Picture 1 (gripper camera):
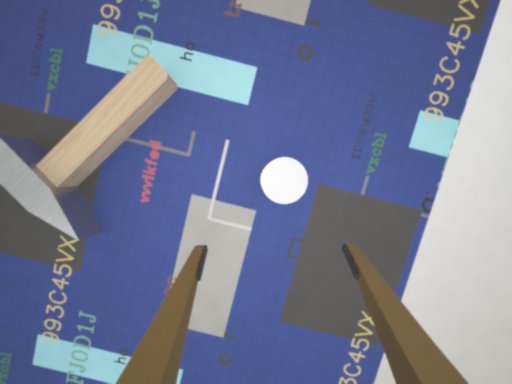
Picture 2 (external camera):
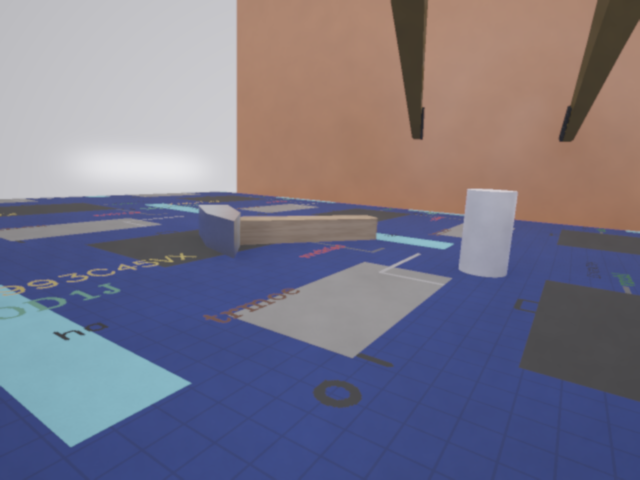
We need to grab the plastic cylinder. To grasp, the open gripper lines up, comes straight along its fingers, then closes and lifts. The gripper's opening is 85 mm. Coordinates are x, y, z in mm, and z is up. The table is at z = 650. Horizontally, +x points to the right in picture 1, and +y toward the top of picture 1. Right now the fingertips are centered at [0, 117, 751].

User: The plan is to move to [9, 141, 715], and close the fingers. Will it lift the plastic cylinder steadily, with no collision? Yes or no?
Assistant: No

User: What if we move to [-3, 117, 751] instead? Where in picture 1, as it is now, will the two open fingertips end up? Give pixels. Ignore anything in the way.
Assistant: [203, 247] and [337, 245]

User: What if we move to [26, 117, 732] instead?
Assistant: [250, 238] and [369, 237]

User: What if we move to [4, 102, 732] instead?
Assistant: [220, 258] and [337, 257]

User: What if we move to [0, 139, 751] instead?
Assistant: [207, 212] and [343, 210]
